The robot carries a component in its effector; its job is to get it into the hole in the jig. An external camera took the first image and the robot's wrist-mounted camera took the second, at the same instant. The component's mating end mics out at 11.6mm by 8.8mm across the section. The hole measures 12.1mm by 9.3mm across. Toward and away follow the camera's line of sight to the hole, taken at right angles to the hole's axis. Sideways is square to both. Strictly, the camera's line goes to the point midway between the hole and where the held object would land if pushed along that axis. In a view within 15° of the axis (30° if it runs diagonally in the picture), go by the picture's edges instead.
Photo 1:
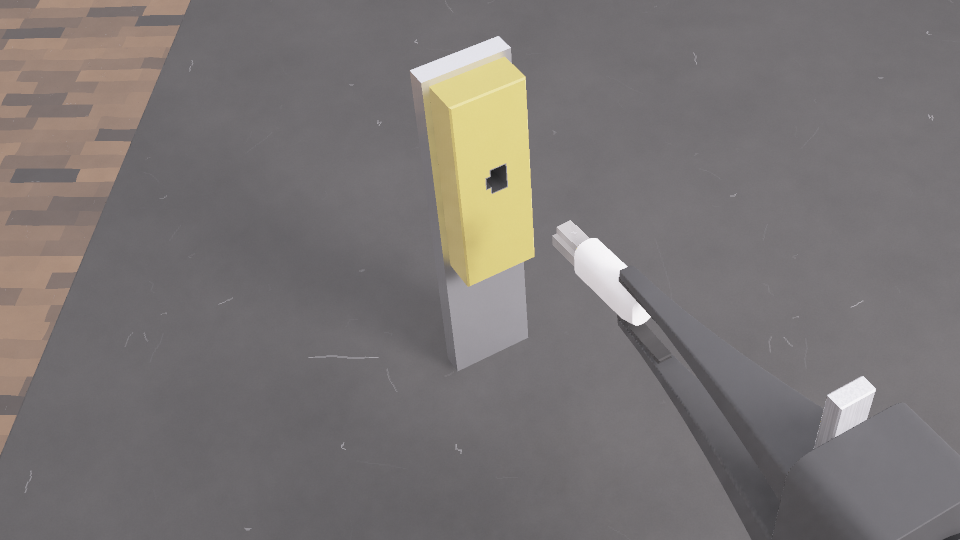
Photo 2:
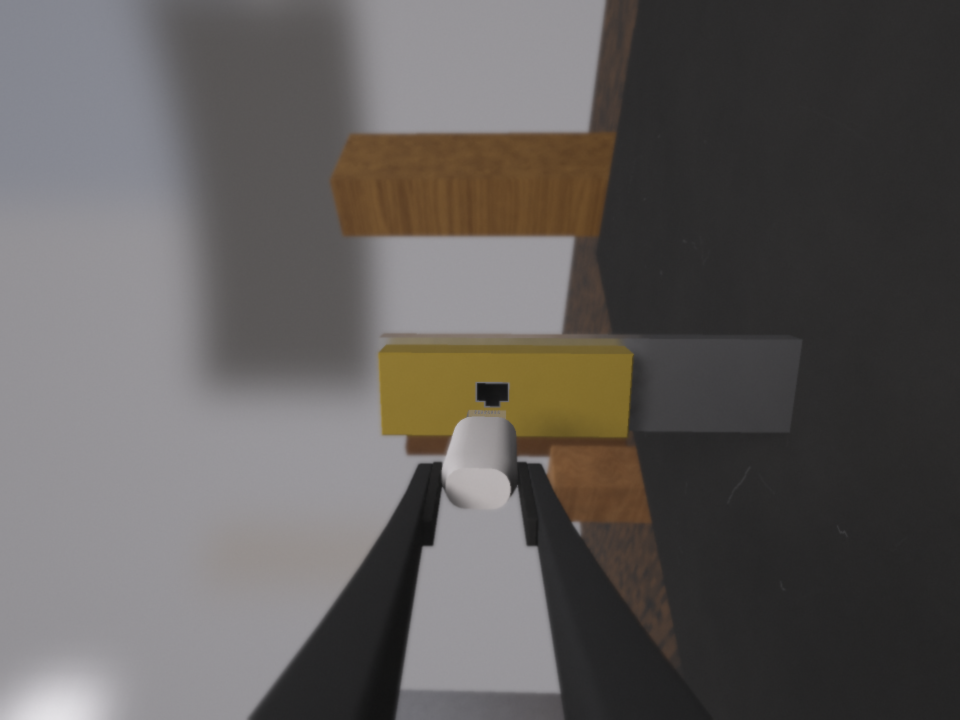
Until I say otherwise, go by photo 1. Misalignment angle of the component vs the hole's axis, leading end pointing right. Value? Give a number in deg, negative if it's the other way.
-3
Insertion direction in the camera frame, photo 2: [0.03, -0.23, 0.97]
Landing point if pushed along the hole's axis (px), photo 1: (506, 172)
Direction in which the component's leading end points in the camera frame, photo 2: [0.05, -0.19, 0.98]

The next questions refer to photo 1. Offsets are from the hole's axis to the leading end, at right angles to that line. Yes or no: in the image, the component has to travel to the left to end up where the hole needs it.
Yes
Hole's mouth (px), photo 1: (498, 178)
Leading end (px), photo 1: (563, 234)
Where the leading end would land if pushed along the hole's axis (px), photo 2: (489, 382)
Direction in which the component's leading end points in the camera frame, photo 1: [-0.53, -0.56, 0.64]
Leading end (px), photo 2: (487, 420)
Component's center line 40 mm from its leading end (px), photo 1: (626, 294)
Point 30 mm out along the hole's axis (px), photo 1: (537, 220)
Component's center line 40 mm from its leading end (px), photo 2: (480, 471)
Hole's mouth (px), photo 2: (492, 392)
